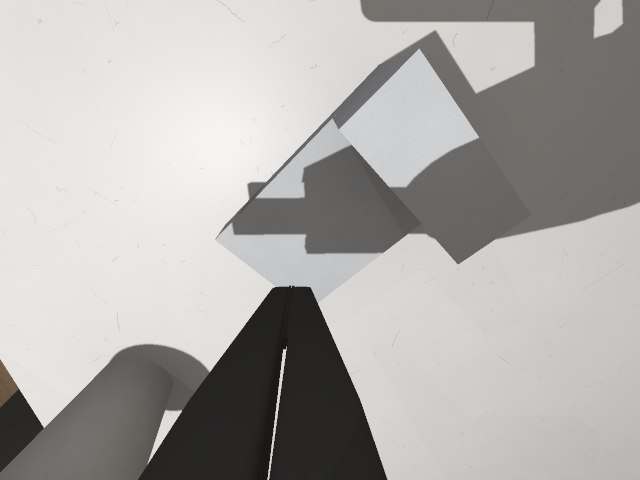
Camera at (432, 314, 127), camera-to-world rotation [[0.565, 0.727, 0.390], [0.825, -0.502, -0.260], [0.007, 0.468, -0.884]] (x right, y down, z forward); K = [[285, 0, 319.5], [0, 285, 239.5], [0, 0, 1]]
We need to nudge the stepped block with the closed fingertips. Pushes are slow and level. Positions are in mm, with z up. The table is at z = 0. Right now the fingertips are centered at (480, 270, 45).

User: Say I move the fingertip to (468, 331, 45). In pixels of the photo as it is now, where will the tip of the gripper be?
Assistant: (435, 164)

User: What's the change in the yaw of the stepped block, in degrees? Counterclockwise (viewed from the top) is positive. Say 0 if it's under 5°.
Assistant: 0

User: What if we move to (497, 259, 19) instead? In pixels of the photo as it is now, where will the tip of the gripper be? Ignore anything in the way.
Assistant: (300, 289)

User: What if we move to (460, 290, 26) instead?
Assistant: (306, 198)

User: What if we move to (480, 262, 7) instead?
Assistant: (285, 250)

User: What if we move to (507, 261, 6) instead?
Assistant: (314, 284)
